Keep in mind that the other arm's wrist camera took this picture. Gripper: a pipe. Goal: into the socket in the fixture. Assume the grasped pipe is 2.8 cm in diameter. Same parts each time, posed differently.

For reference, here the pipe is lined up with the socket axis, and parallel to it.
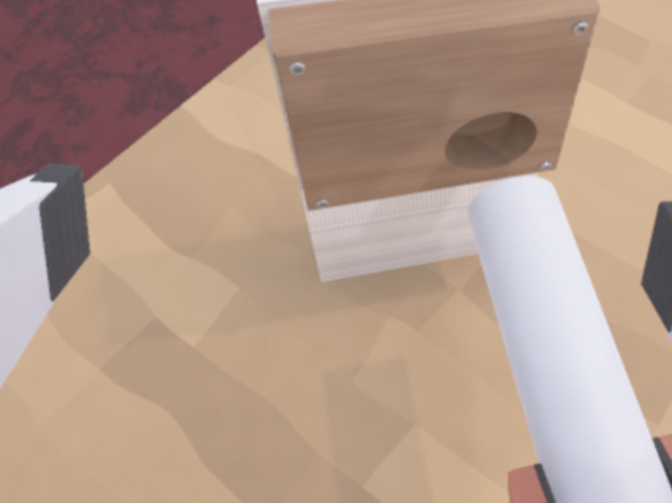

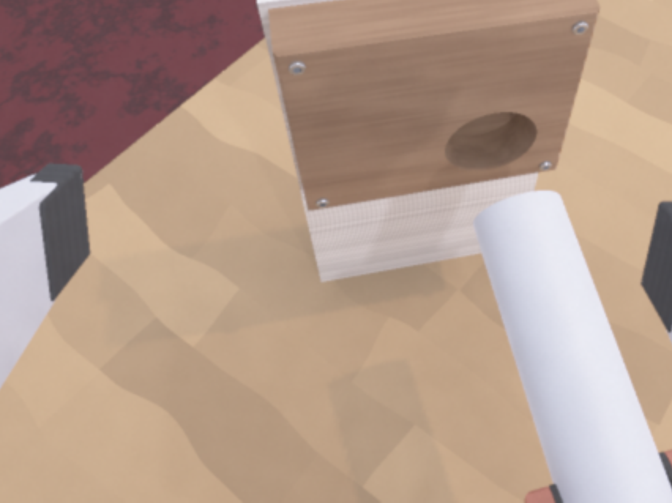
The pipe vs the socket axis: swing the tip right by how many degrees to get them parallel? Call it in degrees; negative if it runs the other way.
0

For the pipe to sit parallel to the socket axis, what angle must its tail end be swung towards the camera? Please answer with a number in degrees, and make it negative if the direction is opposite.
+10

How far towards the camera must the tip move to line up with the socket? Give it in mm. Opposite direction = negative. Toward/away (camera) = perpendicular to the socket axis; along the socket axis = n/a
+0.4

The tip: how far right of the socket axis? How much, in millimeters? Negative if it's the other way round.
+0.8

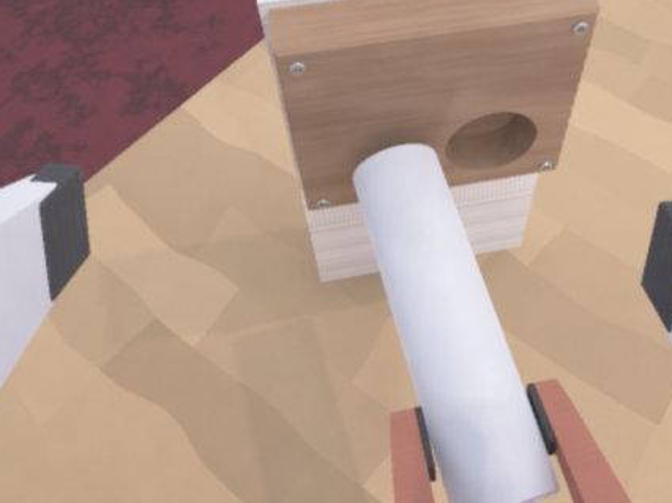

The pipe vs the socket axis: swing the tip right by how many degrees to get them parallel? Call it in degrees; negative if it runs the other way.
+5

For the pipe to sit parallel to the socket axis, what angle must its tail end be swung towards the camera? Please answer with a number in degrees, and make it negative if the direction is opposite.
+8

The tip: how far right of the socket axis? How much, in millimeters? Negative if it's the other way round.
-32.3

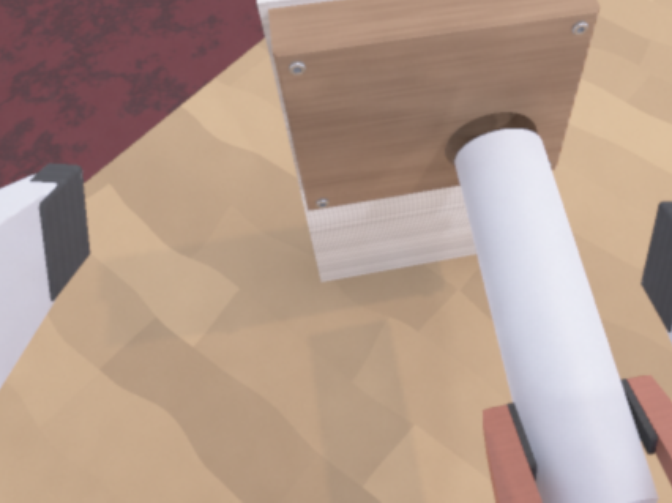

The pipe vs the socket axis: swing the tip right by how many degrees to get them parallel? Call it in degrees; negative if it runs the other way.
-3

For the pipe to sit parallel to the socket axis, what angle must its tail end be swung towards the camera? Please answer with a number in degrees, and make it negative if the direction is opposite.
+4

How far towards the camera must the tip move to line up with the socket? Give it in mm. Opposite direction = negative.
-6.1

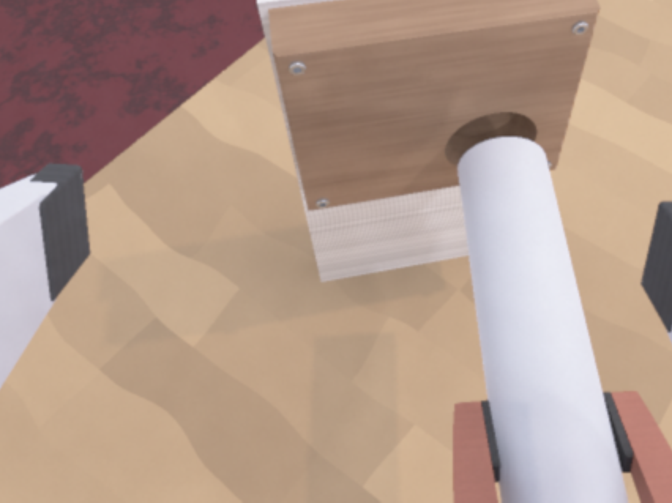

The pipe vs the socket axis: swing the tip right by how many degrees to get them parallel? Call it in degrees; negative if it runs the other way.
-7

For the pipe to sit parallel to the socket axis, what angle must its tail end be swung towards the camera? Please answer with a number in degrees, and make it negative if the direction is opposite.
-5

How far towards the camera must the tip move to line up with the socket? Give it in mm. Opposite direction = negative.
-3.1

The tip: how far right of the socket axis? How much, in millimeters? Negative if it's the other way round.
+0.9

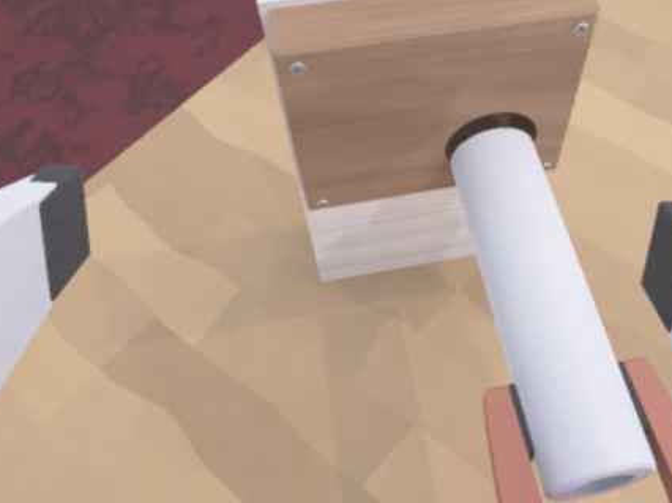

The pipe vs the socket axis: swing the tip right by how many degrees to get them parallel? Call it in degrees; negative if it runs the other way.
0

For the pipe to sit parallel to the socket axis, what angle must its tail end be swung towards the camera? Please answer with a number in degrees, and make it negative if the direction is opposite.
0

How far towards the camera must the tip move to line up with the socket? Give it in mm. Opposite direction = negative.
+3.1

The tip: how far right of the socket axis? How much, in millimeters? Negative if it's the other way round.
-1.0

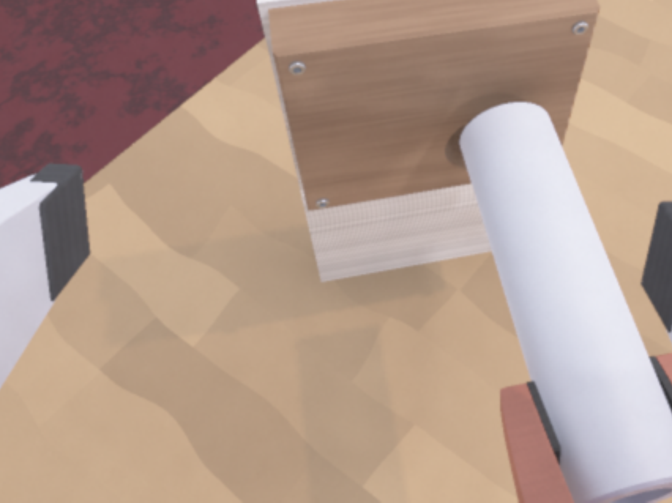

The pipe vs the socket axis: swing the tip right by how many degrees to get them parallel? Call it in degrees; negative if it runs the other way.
0

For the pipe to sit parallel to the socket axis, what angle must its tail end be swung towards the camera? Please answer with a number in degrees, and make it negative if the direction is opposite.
0

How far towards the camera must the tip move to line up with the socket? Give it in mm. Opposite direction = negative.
-16.8

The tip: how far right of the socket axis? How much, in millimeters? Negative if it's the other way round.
+5.1
